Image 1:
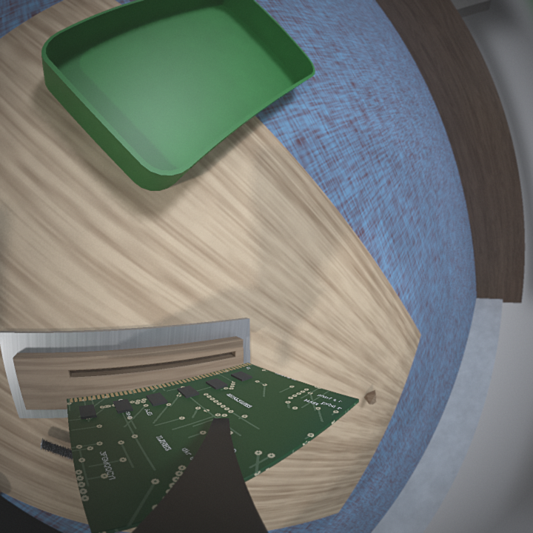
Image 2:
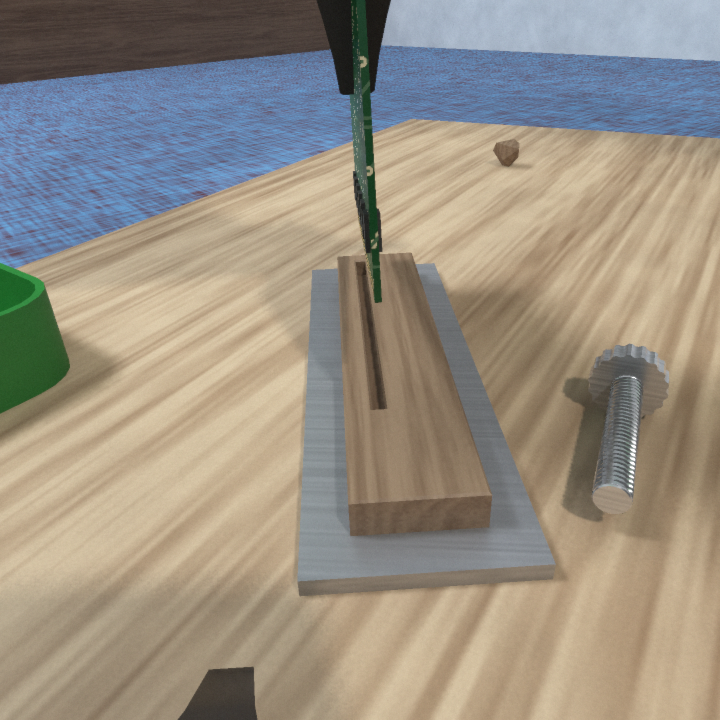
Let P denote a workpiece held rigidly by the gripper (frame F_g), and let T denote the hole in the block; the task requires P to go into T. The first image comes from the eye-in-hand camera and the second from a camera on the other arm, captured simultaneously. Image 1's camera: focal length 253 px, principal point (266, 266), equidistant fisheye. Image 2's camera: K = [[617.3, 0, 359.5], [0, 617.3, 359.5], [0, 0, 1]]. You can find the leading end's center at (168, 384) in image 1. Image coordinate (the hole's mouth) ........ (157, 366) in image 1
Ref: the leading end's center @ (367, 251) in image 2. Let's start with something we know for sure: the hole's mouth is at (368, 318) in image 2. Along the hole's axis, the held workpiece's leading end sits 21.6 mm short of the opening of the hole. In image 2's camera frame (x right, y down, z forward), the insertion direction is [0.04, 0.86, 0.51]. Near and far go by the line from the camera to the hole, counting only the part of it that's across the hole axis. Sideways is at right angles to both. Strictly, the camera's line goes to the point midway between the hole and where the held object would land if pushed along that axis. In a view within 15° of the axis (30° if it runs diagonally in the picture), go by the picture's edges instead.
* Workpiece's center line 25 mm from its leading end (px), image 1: (193, 407)
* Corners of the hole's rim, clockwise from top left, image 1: (70, 370), (235, 351), (235, 357), (71, 377)
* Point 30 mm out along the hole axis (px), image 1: (173, 390)
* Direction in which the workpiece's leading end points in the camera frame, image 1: [-0.68, 0.03, 0.73]
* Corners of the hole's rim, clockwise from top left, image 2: (355, 261), (365, 260), (387, 406), (372, 407)
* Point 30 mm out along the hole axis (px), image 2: (364, 223)
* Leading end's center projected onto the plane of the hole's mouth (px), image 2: (369, 318)
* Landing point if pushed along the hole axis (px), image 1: (157, 367)

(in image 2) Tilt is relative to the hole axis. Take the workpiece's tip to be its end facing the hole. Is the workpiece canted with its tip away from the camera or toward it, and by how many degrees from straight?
Tip toward the camera, 7°

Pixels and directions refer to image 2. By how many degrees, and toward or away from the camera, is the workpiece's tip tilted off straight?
7 degrees, toward the camera.

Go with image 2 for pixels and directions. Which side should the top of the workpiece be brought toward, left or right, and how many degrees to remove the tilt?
Right, 2°

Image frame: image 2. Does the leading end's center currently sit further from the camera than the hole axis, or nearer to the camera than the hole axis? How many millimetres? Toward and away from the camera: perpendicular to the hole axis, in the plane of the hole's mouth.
0.1 mm nearer

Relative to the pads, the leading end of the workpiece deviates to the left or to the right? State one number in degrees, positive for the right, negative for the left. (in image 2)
0
